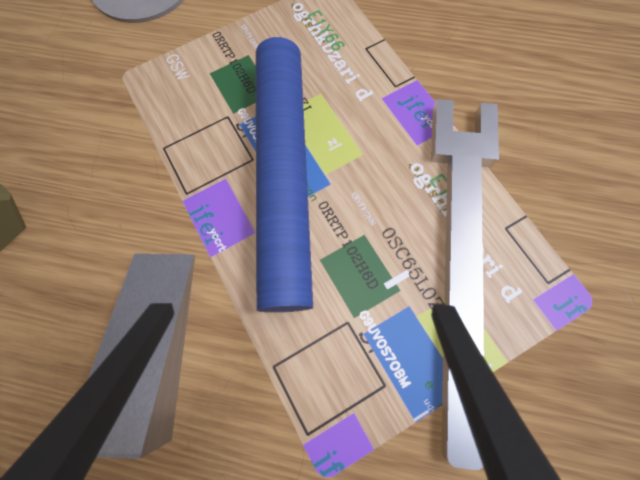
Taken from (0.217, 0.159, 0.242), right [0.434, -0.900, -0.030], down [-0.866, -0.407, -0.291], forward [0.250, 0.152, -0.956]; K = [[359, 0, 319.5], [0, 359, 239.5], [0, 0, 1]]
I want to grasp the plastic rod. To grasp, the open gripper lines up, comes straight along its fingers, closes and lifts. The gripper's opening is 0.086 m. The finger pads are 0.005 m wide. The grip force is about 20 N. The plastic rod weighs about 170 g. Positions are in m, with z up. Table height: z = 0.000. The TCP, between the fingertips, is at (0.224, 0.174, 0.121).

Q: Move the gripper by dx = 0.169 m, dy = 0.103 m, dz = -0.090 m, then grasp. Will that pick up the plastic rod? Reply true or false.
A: false

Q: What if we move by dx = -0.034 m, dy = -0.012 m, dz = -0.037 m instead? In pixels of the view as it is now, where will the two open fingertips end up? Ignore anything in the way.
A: (191, 407) and (404, 410)

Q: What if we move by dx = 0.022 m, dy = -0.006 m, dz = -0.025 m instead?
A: (238, 272) and (446, 273)

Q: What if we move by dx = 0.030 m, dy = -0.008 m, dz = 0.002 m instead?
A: (236, 237) and (486, 237)

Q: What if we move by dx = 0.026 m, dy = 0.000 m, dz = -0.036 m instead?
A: (237, 264) and (430, 264)

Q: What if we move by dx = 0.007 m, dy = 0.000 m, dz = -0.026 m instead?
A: (209, 299) and (420, 300)

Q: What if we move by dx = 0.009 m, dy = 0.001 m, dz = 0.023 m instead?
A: (154, 267) and (463, 268)

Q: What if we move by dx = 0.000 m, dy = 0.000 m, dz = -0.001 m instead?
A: (175, 308) and (430, 310)

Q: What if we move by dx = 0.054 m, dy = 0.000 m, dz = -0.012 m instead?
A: (257, 188) and (472, 188)
